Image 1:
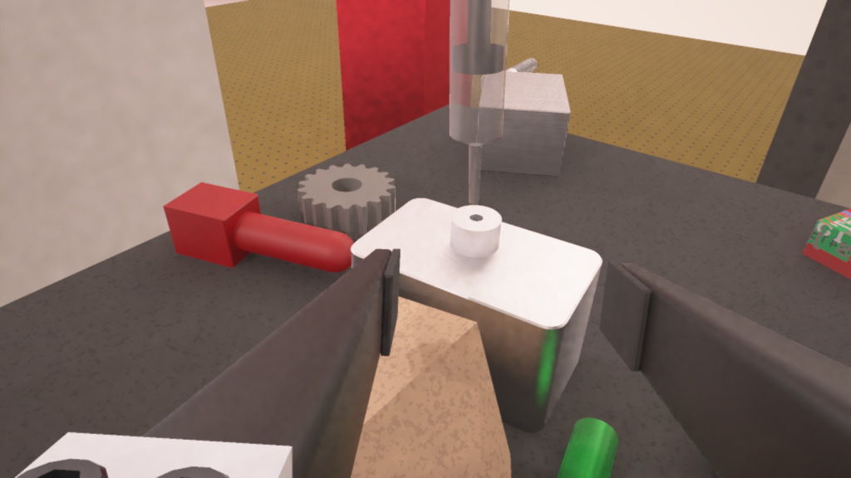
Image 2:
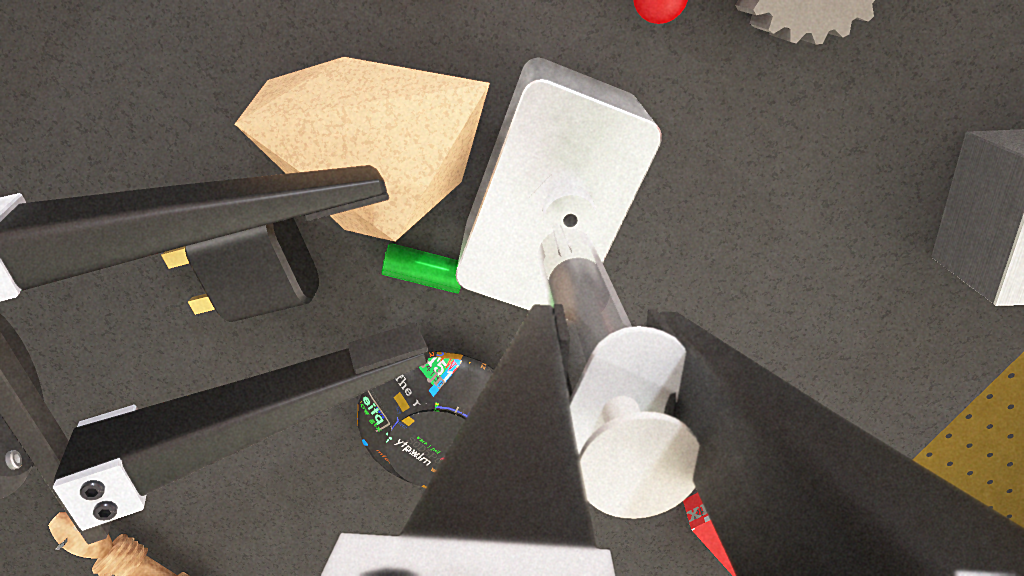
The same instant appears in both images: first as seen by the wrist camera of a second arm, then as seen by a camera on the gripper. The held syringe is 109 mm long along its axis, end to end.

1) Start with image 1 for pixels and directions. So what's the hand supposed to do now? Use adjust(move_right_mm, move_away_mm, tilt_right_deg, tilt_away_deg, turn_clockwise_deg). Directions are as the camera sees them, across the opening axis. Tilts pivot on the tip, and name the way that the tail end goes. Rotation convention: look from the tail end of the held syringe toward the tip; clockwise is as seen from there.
adjust(1.2, 4.6, 2, -4, 0)
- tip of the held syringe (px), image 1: (473, 202)
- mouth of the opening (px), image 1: (476, 217)
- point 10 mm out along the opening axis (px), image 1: (478, 191)
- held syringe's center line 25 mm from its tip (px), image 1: (476, 125)
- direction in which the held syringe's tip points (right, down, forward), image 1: [0.02, 0.88, 0.48]
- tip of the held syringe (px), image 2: (556, 228)
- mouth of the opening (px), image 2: (570, 220)
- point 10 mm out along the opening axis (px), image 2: (572, 232)
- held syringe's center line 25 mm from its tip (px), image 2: (567, 259)
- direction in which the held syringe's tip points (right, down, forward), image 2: [-0.05, -0.42, 0.91]
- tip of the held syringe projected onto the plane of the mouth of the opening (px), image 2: (555, 217)
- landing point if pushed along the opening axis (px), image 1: (472, 224)
